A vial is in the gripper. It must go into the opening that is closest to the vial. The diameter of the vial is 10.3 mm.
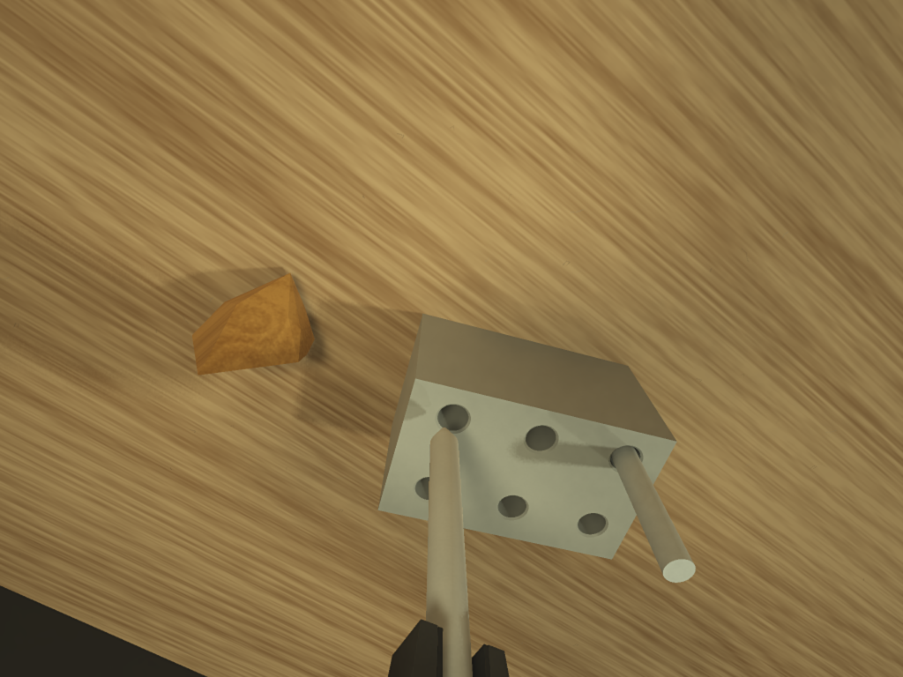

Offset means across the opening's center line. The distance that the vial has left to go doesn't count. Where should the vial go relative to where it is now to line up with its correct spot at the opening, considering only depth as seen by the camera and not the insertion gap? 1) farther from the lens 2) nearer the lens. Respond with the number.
1
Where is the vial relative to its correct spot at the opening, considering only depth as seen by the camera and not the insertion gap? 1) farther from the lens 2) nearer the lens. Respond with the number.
2
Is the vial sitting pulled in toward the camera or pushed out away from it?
Pulled in toward the camera, 2 mm.
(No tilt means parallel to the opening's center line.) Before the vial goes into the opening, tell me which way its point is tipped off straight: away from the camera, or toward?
Away
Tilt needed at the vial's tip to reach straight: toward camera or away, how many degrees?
Toward, 2°
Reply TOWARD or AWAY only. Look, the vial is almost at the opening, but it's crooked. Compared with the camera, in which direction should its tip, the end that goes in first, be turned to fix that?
TOWARD
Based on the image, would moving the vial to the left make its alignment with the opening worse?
Yes
